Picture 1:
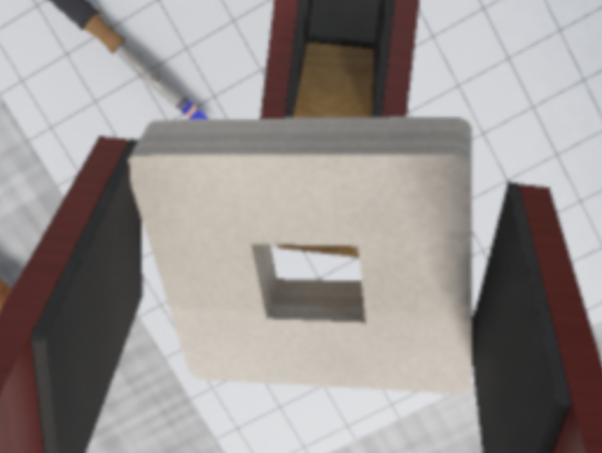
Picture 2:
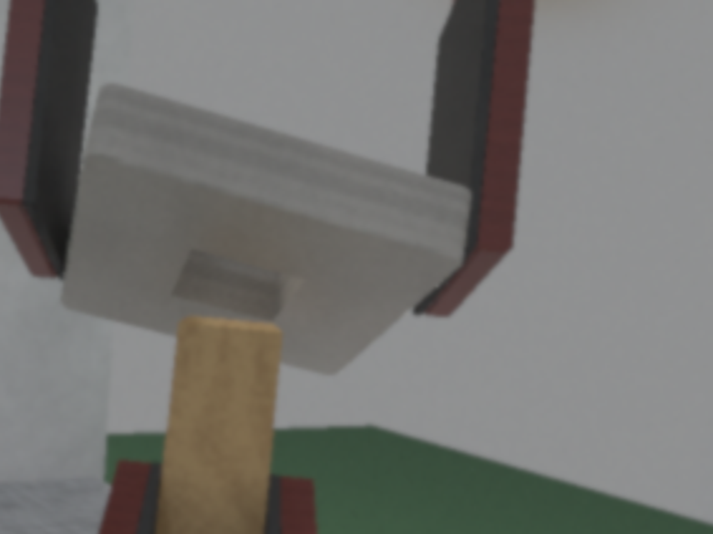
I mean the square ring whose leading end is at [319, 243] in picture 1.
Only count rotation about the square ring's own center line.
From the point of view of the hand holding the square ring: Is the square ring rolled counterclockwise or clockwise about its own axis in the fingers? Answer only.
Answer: Counterclockwise
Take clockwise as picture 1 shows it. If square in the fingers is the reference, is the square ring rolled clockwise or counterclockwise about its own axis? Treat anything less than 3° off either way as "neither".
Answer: Counterclockwise
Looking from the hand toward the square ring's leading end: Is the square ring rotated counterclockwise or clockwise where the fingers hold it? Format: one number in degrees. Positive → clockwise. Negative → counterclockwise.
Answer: -11
